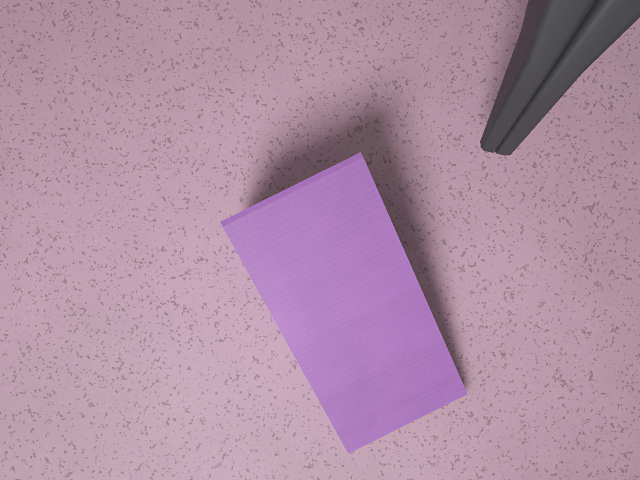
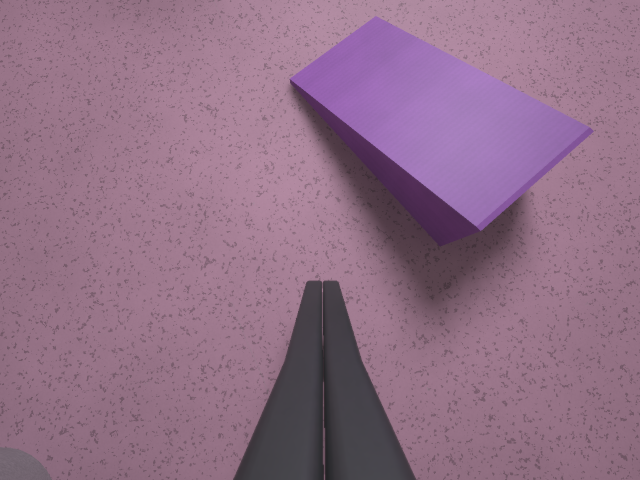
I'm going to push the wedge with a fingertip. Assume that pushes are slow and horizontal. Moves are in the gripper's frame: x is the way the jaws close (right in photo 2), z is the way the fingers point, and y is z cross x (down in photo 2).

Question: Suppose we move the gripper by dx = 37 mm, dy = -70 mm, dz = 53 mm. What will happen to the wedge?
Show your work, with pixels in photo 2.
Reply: The push goes from (322, 285) to (405, 77).
In photo 2, it goes mostly up.
The center of mass is at (435, 134). Projected to the push's height, it's at (438, 129).
The push's line passes left of the center of mass.
Pushing up, left of the center of mass, turns it clockwise.
Answer: It slides, and turns clockwise by about 40° (seen from above).

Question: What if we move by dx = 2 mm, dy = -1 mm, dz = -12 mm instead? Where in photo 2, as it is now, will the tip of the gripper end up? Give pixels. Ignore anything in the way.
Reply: (327, 303)

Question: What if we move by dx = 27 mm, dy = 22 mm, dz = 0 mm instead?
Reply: (388, 327)
